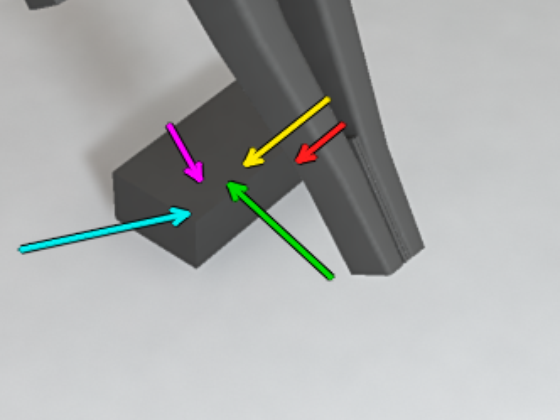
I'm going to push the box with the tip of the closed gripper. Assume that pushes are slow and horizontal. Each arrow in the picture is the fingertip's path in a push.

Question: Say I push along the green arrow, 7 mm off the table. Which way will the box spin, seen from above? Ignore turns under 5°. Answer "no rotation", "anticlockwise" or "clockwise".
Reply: no rotation
